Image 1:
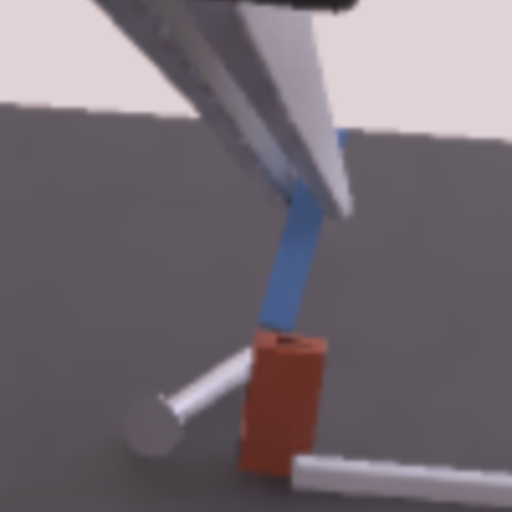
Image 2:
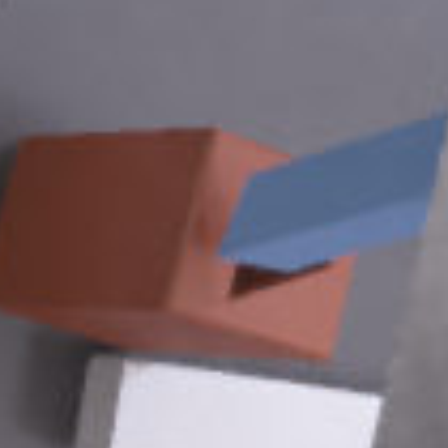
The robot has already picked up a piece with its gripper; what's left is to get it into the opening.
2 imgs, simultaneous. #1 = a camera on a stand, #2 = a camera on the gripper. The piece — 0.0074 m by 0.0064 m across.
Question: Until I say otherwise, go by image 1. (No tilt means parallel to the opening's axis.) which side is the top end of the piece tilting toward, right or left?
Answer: right
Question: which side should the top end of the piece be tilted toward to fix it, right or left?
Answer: left
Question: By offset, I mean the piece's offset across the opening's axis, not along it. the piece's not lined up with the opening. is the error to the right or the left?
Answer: to the left
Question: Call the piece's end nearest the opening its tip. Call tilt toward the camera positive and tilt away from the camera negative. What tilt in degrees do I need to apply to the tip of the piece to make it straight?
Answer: -16°
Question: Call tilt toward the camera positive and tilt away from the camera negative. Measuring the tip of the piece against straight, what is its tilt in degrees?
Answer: +16°
